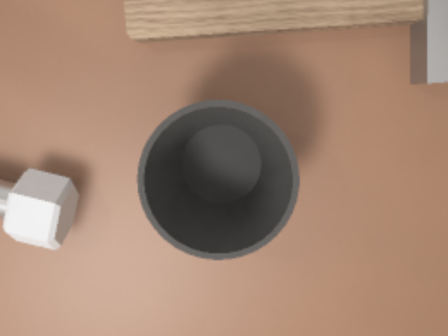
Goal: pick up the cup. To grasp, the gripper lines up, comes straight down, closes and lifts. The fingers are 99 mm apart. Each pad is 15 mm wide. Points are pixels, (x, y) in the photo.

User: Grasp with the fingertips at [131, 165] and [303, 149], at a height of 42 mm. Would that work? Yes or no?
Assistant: Yes
